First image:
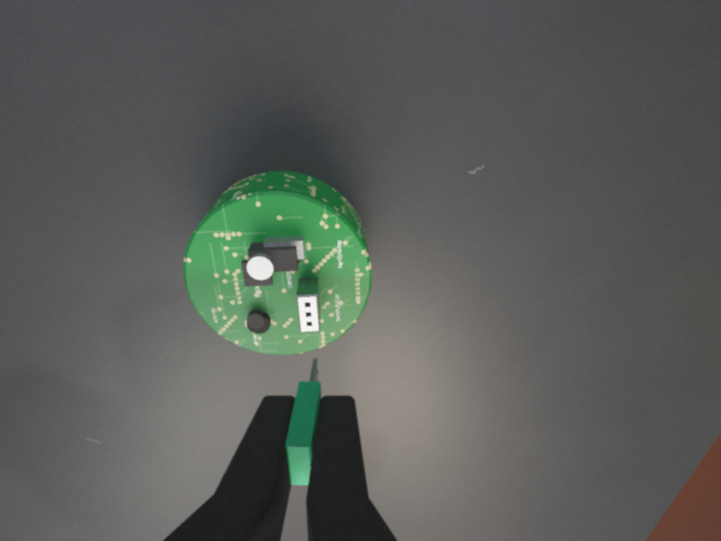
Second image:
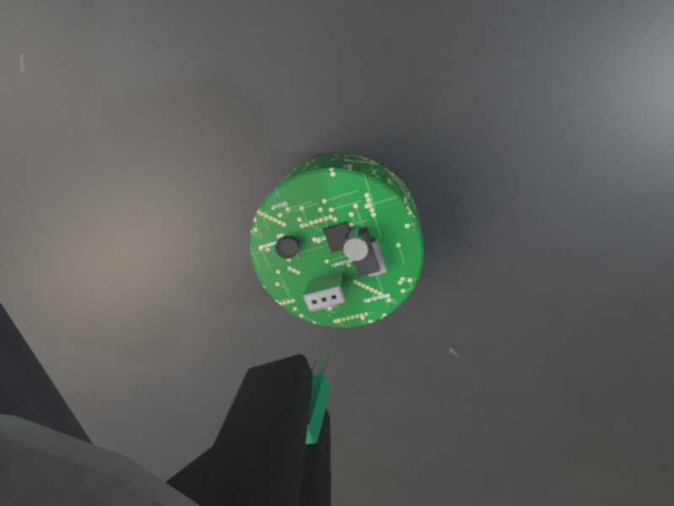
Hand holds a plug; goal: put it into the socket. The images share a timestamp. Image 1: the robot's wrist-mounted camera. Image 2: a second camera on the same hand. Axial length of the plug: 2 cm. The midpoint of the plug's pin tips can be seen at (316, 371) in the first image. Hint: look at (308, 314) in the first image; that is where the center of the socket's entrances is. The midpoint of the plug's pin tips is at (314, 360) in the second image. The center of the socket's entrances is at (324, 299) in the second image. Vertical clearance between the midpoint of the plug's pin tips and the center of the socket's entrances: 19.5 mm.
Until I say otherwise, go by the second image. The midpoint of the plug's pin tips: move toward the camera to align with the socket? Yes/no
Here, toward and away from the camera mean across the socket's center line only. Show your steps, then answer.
The second image: tip at (314, 360), socket at (324, 299)
The first image: tip at (316, 371), socket at (308, 314)
Let g be the gap along the axis, d the offset away from the second image's camera, and s the offset to the right in the second image
s ≈ 1.5 mm
In the second image it looks 12.1 mm out along the axis: 0.54 g + 0.84 d - 0.01 s = 12.1
In the first image it looks 2.2 mm across the axis (right is positive): 0.9 d + 0.43 s = 2.2
Solving: g = 19.7 mm, d = 1.7 mm
Answer: Yes

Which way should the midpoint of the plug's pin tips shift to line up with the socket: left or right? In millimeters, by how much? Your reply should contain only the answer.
Left, 1.5 mm

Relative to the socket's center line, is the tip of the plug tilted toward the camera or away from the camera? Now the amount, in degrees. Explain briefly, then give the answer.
If it were straight, the plug would be seen about 41° from end-on
It's seen about 37° from end-on
Its back end leans 41 - 37 = 4° toward the camera, so its tip points away from the camera
Answer: Away, 4 degrees

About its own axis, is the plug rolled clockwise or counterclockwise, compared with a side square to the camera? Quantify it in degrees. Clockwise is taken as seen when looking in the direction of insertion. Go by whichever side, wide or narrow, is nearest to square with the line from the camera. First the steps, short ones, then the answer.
Across its tip, its midline runs from (300, 363) to (327, 357)
Square to the camera, that would run from (300, 355) to (328, 365)
So it's rolled about 36° counterclockwise
Answer: Counterclockwise, 36 degrees
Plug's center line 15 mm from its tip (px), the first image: (305, 436)
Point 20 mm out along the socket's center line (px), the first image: (303, 374)
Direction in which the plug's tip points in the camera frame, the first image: [0.02, -0.47, 0.88]
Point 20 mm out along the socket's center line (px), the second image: (308, 353)
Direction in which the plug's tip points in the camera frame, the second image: [0.15, -0.34, 0.93]
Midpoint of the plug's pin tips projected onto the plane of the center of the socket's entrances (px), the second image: (328, 307)
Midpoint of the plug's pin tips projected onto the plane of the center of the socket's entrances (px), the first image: (318, 313)
